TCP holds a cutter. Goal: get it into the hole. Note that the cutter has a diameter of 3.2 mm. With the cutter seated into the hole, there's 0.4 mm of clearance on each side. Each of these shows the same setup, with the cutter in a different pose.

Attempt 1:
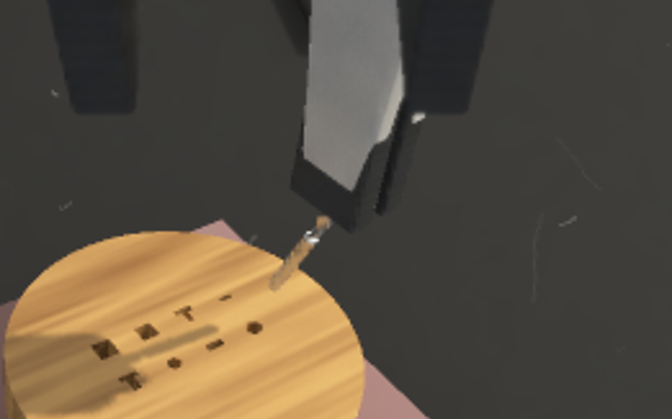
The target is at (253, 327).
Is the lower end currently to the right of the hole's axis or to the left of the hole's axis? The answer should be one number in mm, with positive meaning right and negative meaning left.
2.7
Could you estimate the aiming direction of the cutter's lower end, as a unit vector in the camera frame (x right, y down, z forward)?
[-0.37, 0.61, 0.70]

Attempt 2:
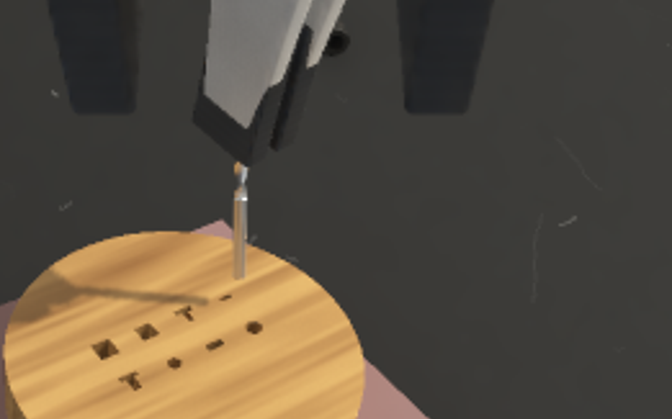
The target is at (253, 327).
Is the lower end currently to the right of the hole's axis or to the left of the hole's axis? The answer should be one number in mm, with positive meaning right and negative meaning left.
-5.5
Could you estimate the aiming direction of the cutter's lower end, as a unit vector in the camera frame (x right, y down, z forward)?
[-0.03, 0.91, 0.42]

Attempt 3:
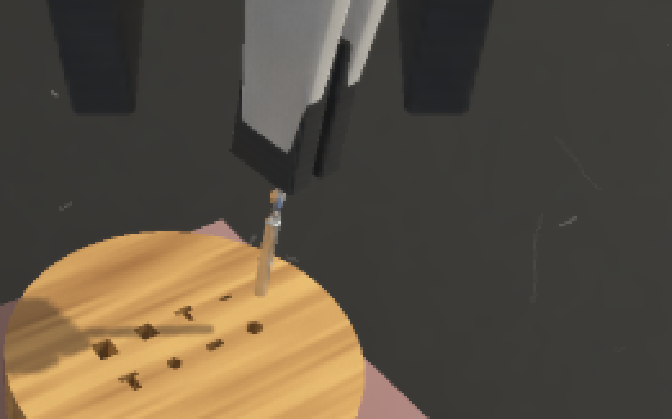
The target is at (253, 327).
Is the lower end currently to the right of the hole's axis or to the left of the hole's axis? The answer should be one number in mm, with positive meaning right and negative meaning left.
0.0
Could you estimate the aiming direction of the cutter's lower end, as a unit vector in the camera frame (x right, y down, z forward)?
[-0.13, 0.83, 0.54]

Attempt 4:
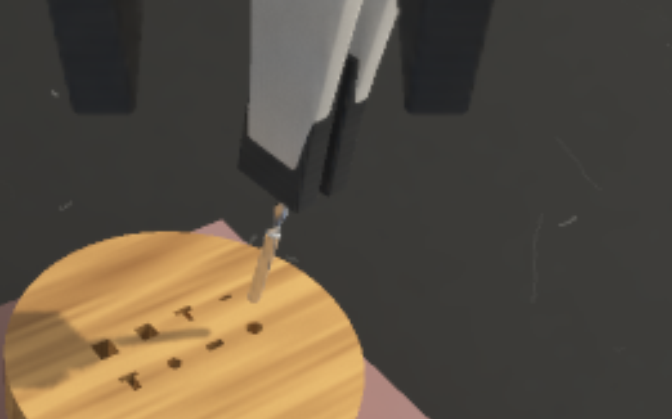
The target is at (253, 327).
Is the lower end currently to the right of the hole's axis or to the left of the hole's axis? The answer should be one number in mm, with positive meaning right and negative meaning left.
-1.3
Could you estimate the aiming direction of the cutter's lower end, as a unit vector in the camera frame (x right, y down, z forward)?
[-0.21, 0.78, 0.59]

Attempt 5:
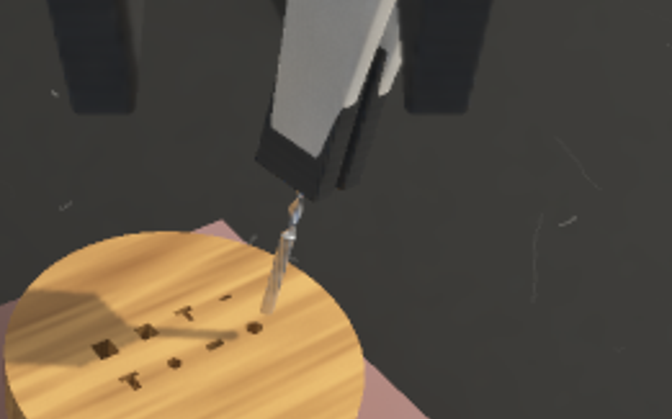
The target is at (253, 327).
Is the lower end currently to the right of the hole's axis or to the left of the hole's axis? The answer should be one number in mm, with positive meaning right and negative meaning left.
2.2
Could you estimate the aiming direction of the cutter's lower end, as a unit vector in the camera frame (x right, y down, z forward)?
[-0.22, 0.87, 0.43]

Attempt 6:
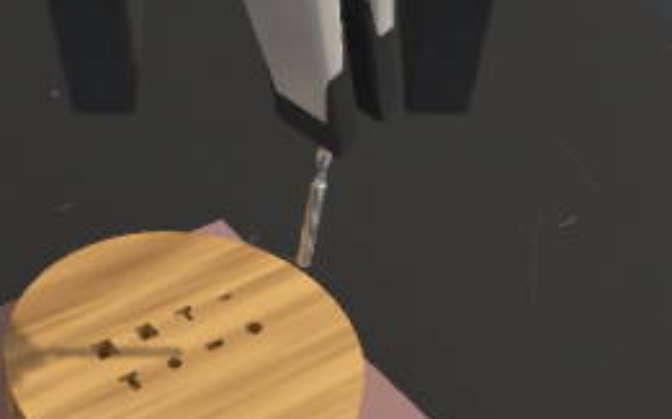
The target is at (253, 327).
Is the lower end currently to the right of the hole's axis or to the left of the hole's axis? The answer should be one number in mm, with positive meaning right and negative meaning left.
8.3
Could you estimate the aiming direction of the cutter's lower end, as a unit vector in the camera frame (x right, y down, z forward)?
[-0.12, 0.85, 0.51]

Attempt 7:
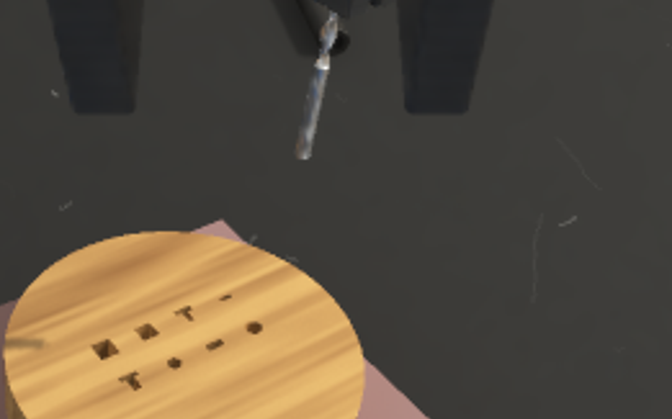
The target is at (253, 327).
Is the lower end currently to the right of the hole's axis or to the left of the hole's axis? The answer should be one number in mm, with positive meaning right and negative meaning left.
3.5
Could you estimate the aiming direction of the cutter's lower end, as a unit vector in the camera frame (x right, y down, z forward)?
[-0.16, 0.86, 0.49]

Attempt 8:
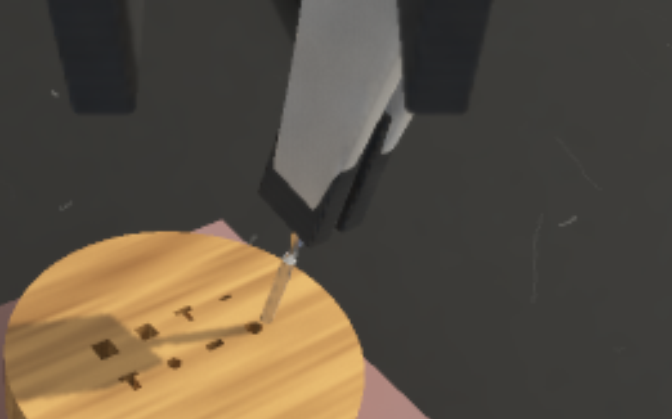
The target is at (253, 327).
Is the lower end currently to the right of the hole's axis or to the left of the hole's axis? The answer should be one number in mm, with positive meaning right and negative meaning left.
2.6
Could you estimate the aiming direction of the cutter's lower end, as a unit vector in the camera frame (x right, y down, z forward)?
[-0.23, 0.75, 0.62]
